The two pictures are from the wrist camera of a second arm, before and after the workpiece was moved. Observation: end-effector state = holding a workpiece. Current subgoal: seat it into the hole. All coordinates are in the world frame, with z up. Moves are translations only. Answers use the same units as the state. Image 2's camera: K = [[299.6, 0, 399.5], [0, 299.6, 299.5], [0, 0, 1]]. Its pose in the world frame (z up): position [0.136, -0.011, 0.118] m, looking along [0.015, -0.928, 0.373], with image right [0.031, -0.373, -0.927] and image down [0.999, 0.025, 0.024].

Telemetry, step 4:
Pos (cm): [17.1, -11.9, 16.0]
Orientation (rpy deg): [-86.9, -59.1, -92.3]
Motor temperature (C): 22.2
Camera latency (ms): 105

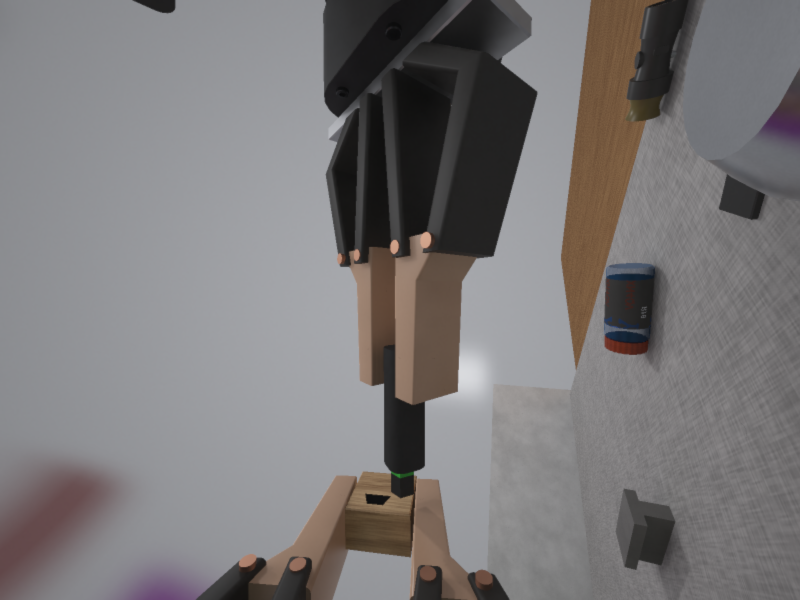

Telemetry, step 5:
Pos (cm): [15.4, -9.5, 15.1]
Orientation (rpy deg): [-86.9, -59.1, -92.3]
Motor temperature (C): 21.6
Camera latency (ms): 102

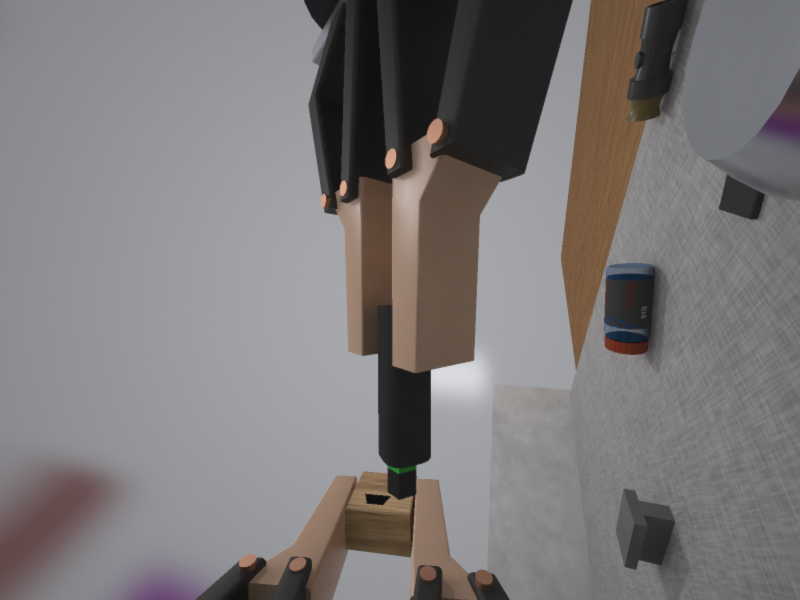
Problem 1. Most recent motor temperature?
21.6 C
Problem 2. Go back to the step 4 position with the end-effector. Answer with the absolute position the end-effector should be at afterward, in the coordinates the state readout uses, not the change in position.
[17.1, -11.9, 16.0]
